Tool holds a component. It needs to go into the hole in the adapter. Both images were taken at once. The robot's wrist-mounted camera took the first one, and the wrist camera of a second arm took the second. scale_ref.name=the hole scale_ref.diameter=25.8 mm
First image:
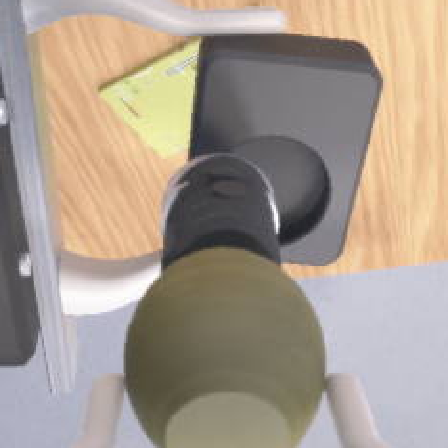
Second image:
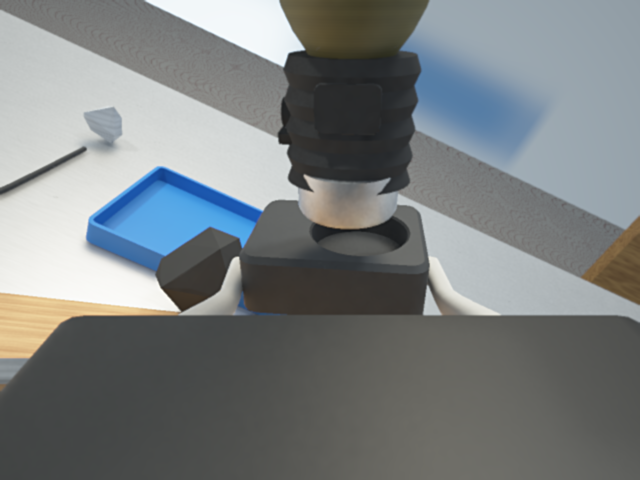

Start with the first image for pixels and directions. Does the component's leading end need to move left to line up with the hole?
no
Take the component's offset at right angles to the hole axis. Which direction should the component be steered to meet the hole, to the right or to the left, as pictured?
It should be steered to the right.
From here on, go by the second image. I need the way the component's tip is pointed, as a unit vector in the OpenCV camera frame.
[0.00, 0.87, 0.49]
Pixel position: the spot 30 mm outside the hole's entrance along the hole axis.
(364, 116)
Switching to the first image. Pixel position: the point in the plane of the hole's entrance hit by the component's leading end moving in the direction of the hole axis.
(216, 177)
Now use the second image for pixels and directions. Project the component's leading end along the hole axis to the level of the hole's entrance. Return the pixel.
(346, 251)
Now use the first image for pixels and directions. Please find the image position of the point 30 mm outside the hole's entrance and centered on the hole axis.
(280, 267)
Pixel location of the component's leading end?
(218, 203)
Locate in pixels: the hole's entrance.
(269, 194)
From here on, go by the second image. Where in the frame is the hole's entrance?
(359, 230)
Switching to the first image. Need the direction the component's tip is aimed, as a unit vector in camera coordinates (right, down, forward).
[0.01, -0.61, 0.79]
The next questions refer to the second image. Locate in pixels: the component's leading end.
(347, 207)
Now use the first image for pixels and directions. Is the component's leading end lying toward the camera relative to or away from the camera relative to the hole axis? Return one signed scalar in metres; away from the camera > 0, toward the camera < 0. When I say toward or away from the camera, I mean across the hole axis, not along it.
-0.0054
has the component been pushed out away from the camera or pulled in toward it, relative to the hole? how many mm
pulled in toward the camera, 5.4 mm
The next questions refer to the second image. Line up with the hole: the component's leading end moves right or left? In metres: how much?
right, 0.0032 m
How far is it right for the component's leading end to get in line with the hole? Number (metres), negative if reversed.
+0.0032
